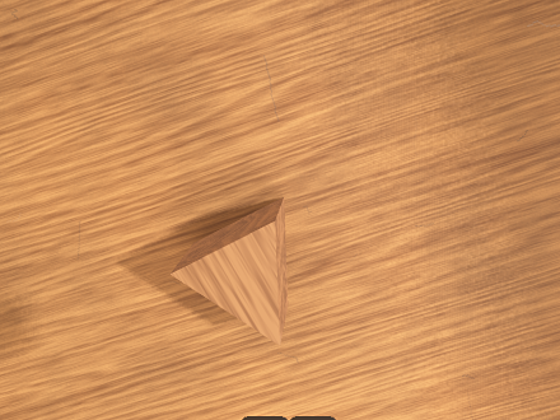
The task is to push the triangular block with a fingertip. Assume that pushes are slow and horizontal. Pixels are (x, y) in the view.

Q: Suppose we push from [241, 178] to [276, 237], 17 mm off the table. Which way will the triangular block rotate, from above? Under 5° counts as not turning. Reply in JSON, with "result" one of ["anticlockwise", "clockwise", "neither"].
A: {"result": "clockwise"}
